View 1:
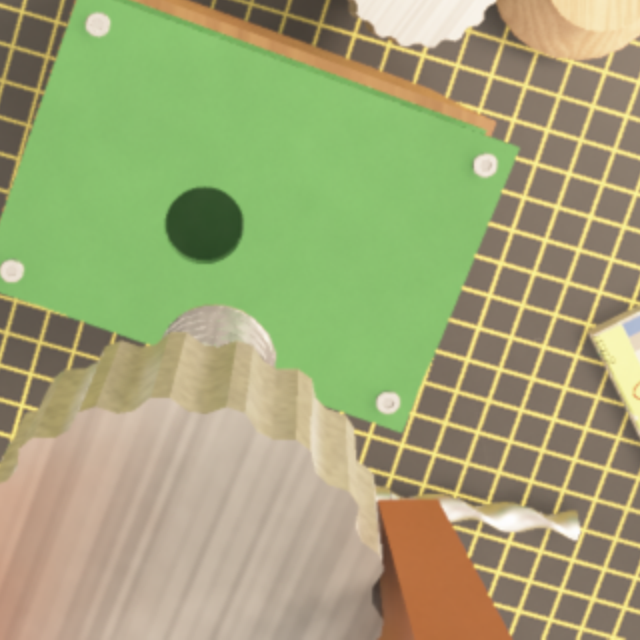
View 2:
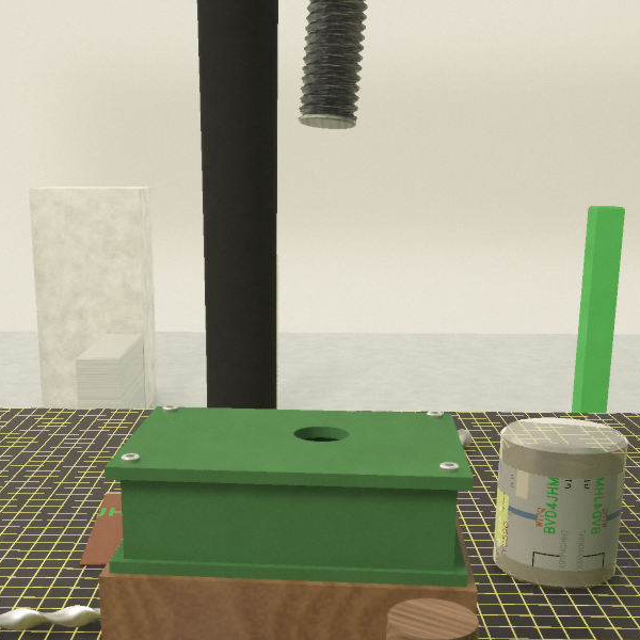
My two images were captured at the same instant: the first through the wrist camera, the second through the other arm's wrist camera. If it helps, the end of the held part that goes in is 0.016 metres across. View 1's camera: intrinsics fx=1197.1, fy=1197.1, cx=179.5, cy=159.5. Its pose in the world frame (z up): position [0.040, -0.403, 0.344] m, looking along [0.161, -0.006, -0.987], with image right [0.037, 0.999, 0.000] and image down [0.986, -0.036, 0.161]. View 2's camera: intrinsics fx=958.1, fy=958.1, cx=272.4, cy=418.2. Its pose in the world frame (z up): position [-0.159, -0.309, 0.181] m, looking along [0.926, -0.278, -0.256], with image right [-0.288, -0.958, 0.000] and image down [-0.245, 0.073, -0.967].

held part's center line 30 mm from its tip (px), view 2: (337, 5)
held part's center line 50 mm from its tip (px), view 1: (173, 578)
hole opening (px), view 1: (204, 225)
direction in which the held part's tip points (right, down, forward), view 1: [0.11, -0.25, 0.96]
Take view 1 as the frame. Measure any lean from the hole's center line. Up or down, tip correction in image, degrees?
Down 5°
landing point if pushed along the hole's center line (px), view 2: (322, 434)
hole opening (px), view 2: (321, 433)
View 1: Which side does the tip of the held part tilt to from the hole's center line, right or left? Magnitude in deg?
right, 6 deg
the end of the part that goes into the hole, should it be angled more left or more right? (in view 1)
left
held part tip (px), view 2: (327, 124)
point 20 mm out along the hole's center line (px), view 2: (322, 365)
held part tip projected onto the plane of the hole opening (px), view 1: (203, 221)
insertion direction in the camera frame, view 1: [0.00, -0.16, 0.99]
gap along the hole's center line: 85.5 mm
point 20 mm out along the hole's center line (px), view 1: (206, 248)
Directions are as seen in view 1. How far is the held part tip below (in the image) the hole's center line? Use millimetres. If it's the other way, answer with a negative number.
-0.9
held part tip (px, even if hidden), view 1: (216, 357)
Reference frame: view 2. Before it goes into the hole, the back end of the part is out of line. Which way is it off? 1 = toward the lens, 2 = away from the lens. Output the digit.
2
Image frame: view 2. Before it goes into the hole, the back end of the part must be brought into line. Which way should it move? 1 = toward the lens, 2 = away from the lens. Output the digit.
1
